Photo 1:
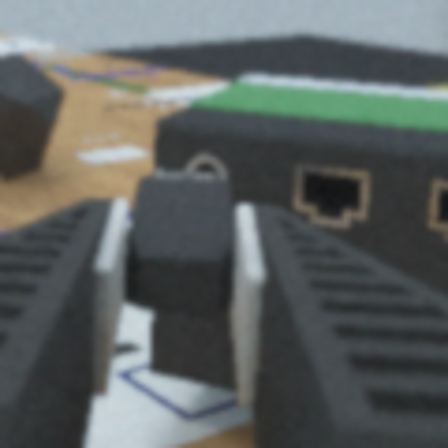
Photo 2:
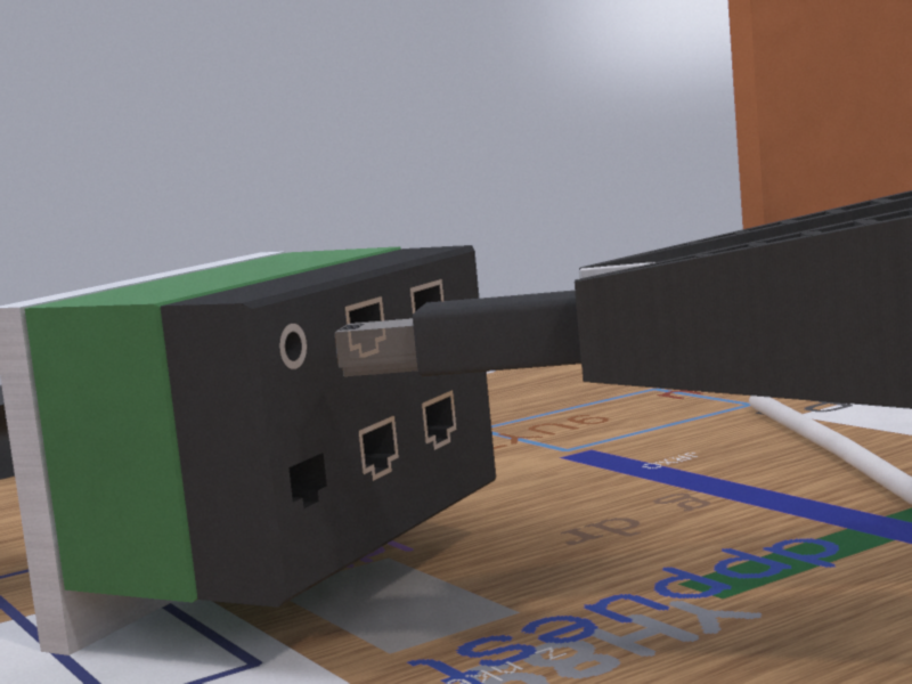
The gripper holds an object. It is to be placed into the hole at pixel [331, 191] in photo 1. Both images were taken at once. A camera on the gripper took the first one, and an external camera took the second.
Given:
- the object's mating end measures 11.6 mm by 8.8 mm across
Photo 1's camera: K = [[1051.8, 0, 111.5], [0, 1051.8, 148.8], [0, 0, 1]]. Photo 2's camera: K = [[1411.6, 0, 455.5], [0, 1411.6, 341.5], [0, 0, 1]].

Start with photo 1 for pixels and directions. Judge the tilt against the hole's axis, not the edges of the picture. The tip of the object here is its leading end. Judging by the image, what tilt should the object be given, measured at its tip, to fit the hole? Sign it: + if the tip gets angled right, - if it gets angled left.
22°
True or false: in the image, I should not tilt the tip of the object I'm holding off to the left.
True
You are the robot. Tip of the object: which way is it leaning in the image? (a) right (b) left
b
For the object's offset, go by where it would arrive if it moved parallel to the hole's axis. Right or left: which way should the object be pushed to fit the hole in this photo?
It should be pushed to the right.
